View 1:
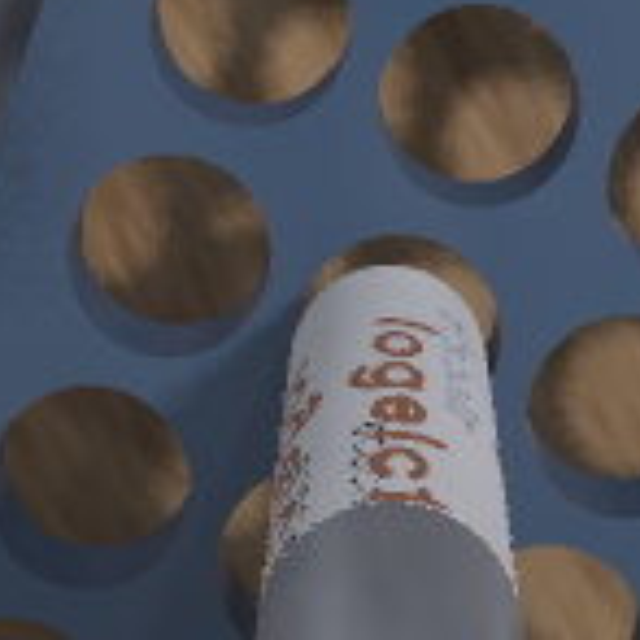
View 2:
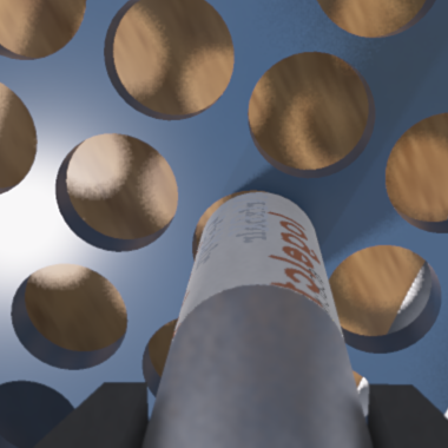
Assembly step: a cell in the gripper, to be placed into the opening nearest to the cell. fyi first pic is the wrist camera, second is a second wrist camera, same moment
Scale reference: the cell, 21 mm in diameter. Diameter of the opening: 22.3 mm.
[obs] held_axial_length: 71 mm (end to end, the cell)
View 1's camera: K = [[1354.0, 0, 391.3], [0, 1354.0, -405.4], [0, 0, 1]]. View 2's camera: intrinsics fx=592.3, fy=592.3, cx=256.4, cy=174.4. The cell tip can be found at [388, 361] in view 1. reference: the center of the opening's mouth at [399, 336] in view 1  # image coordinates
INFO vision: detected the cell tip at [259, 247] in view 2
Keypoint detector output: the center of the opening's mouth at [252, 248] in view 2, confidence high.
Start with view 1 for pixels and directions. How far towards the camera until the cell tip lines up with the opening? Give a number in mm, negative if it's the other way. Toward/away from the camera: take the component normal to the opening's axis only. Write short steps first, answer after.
View 1: tip at [388, 361], opening at [399, 336]
View 2: tip at [259, 247], opening at [252, 248]
Let g be the gap along the axis, d the offset away from view 1's camera, and s the offset to the right in view 1
s ≈ -1.2 mm
In view 1 it looks 2.4 mm out along the axis: 0.47 g + 0.88 d + 0.01 s = 2.4
In view 2 it looks -0.2 mm out along the axis: 0.36 g - 0.93 d - 0.01 s = -0.2
Solving: g = 2.7 mm, d = 1.3 mm
Answer: 1.3
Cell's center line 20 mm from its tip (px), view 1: [389, 480]
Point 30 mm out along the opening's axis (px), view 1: [402, 519]
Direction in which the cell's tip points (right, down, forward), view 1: [-0.01, 0.01, 1.00]
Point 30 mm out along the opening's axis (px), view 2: [249, 328]
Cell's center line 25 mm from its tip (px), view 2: [258, 312]
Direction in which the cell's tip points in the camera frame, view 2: [0.01, -0.24, 0.97]
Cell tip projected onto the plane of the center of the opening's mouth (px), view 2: [259, 242]
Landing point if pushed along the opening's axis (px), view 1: [388, 348]
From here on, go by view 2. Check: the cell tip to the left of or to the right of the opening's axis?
Right
